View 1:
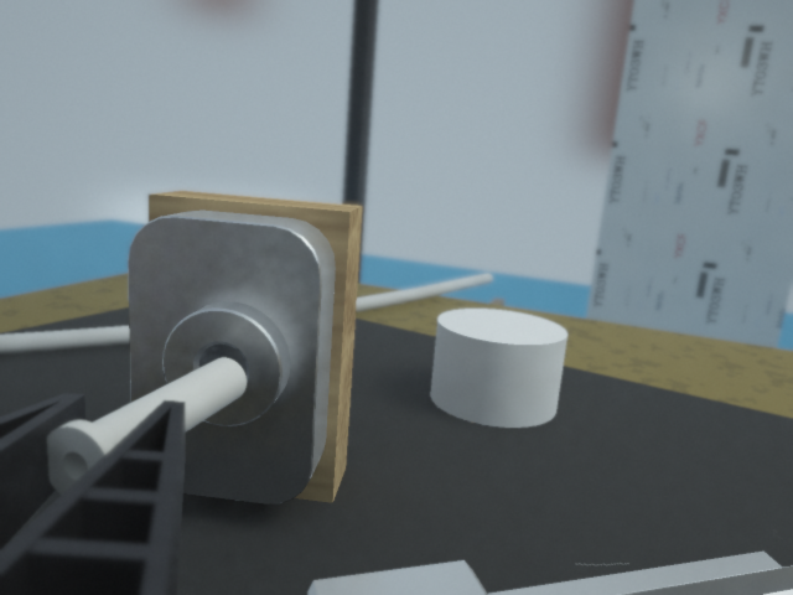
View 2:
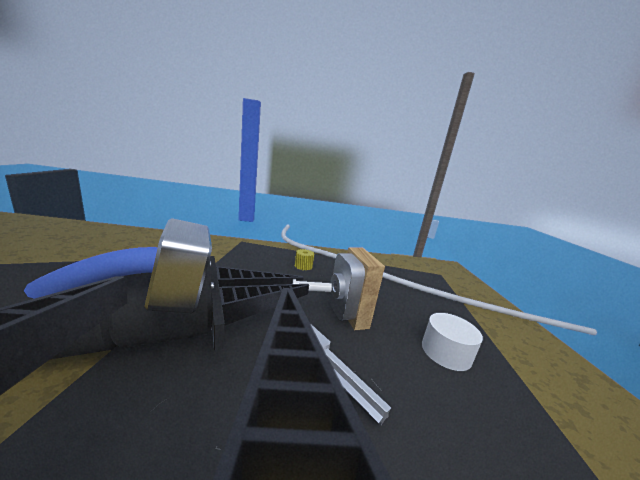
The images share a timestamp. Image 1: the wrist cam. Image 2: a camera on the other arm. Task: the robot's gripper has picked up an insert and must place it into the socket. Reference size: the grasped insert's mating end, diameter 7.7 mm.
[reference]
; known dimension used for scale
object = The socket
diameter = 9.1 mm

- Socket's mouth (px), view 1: [221, 369]
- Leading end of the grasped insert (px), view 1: [227, 378]
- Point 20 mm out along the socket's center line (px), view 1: [171, 412]
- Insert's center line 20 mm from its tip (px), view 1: [150, 423]
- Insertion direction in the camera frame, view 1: [0.10, -0.22, 0.97]
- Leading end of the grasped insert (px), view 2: [330, 287]
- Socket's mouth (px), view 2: [334, 286]
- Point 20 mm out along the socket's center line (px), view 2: [313, 286]
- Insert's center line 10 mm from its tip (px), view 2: [319, 286]
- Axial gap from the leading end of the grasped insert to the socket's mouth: 5 mm
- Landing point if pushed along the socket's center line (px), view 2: [336, 287]
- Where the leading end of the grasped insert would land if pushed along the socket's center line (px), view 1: [237, 369]

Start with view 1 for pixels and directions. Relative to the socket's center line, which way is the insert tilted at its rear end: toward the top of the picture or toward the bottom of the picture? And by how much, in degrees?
1° up

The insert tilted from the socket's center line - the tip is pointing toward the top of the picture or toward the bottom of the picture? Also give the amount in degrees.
1° down

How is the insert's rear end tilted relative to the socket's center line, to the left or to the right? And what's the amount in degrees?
11° left

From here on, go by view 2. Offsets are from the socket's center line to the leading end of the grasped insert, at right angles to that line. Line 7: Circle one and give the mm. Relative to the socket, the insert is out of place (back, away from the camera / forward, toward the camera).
Forward, toward the camera, 3 mm
